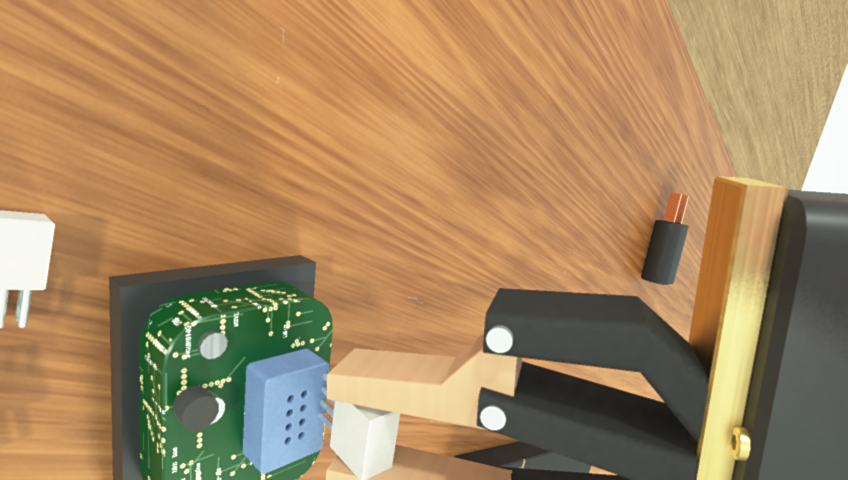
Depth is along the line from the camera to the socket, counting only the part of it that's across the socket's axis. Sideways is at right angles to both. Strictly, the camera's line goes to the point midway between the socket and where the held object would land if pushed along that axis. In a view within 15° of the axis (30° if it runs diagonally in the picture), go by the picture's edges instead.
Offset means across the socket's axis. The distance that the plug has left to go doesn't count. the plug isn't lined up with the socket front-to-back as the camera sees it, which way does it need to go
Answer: forward, toward the camera
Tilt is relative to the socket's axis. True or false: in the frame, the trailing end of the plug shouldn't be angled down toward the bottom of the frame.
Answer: True
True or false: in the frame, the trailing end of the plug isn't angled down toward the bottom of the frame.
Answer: False
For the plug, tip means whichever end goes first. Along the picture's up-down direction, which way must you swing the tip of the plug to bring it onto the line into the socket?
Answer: Downward
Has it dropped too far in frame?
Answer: No
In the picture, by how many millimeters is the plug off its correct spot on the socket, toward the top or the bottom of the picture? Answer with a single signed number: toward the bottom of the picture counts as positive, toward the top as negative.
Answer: -9 mm
